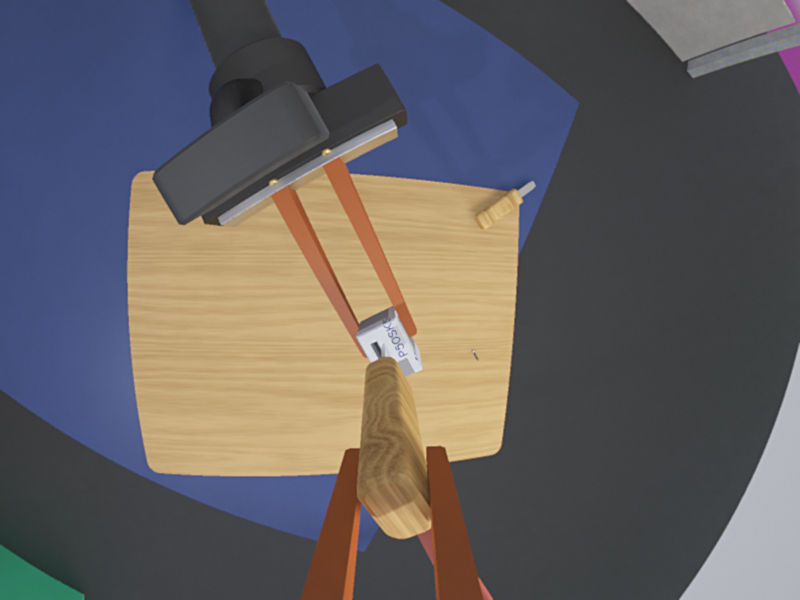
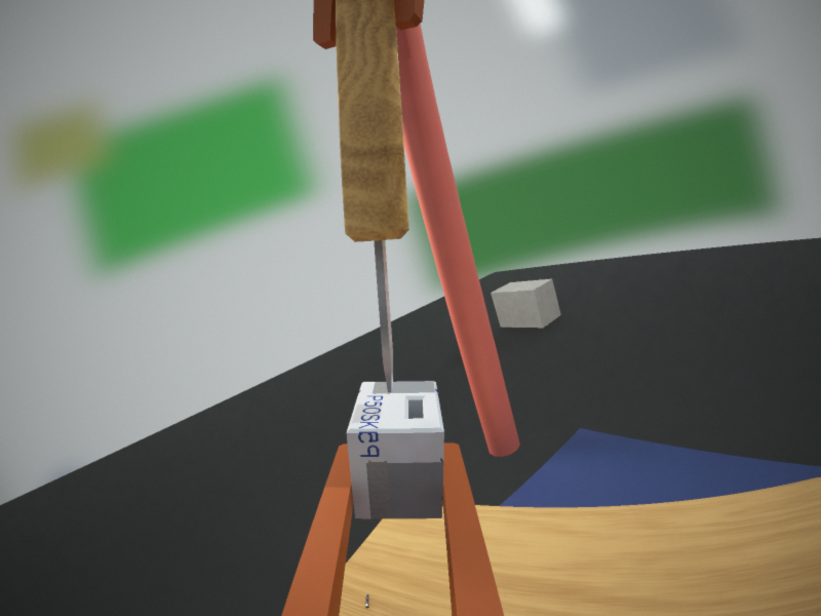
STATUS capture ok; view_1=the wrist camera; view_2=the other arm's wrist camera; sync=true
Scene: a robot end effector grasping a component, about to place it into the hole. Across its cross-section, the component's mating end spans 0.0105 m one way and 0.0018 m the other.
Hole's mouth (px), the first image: (378, 353)
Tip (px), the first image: (387, 349)
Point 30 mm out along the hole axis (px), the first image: (376, 378)
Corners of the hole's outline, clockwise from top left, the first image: (369, 344), (376, 341), (387, 361), (380, 364)
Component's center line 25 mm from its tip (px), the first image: (388, 369)
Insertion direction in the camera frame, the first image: [-0.01, -0.25, 0.97]
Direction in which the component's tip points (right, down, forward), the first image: [-0.04, -0.23, 0.97]
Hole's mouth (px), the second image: (415, 406)
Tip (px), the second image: (390, 386)
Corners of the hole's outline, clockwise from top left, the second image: (408, 397), (422, 396), (424, 416), (407, 417)
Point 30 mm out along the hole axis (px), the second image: (413, 292)
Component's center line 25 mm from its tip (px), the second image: (383, 287)
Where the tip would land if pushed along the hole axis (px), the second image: (391, 409)
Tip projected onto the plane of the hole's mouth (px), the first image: (387, 345)

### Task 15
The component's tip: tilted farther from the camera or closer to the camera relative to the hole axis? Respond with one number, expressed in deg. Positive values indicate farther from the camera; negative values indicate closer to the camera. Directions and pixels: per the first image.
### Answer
1

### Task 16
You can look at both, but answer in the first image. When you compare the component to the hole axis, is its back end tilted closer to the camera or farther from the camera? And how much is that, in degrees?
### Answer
1 deg closer

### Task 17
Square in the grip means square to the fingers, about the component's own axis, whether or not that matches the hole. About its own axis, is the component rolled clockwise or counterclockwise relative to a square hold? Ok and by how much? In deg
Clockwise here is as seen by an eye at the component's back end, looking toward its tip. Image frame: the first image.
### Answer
24 deg counterclockwise

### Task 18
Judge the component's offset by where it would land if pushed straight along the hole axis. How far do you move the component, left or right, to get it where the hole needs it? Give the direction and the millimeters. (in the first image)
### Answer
4.4 mm left

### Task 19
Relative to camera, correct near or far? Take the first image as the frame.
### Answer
Far

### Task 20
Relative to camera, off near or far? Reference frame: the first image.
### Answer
Near

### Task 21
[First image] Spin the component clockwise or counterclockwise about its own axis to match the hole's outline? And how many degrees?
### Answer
0 deg
